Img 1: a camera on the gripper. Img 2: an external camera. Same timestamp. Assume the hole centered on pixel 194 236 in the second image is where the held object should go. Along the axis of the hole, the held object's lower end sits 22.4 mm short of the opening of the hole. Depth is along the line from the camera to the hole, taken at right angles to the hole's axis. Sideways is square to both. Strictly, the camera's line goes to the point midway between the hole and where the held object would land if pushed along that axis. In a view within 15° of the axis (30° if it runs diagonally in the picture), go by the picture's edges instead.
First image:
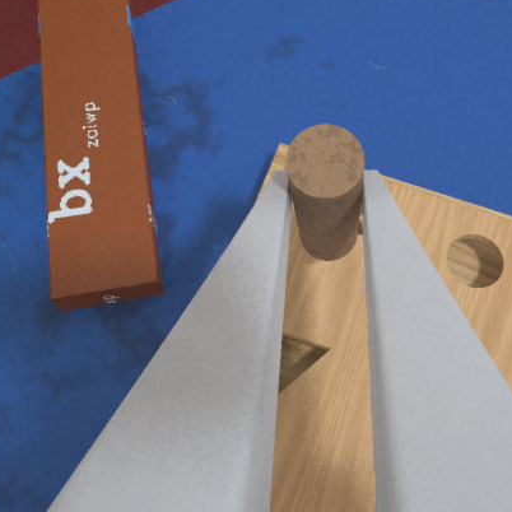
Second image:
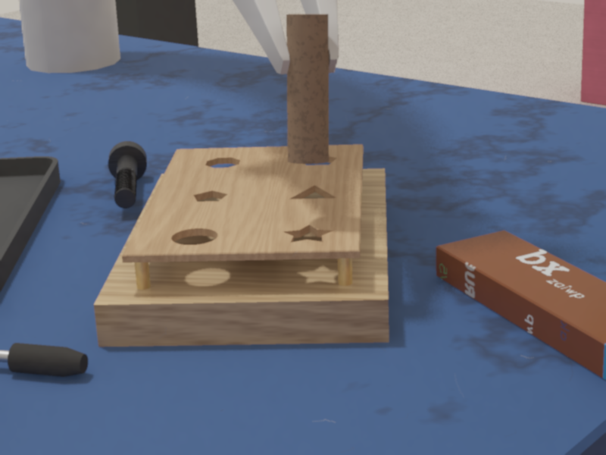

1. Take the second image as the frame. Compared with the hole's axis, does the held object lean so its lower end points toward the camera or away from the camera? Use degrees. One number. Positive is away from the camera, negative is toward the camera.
-10
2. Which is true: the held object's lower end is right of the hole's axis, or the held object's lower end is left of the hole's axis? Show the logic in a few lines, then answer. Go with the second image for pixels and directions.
Lower end at (308, 161), hole at (194, 236)
Gap along the axis ≈ 22.4 mm
Pushed straight in, it lands at (310, 218)
Its miss has a component of 117.1 px right
Scale that way ≈ 2.73 px/mm
Offset = 117.1 / 2.73 = 42.9 mm
Final answer: Right
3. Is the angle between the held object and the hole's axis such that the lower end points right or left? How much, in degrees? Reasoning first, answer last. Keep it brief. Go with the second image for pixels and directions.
Lower end at (308, 161)
50 mm back along its center line: (307, 22)
If it were straight, that would be at (302, 25)
The difference has a component of 6.5 px right
At about 2.82 px/mm, that's 6.5 / 2.82 = 2.3 mm
Its tail end leans asin(2.3 / 50) = 3° that way, so its lower end points left
Final answer: 3° left
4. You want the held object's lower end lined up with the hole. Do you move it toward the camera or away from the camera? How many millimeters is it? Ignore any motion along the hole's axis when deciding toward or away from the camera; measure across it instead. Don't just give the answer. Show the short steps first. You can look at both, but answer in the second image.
The second image: lower end at (308, 161), hole at (194, 236)
The first image: lower end at (328, 232), hole at (475, 260)
Let g be the gap along the axis, d the offset away from the second image's camera, and s the offset to the right in the second image
s ≈ 42.9 mm
In the second image it looks 24.1 mm out along the axis: 0.94 g + 0.35 d - 0.02 s = 24.1
In the first image it looks -14.5 mm out along the axis: 0.45 g - 0.82 d - 0.36 s = -14.5
Solving: g = 22.4 mm, d = 11.1 mm
Final answer: 11.1 mm toward
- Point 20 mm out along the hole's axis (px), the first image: (493, 232)
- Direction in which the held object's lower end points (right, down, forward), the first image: [0.02, 0.29, 0.96]
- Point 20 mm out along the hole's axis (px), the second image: (190, 184)
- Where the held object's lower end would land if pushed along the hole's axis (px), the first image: (323, 264)
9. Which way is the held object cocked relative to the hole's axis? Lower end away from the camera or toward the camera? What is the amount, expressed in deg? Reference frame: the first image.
10° away
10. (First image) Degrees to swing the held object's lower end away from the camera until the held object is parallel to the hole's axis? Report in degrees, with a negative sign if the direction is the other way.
-10
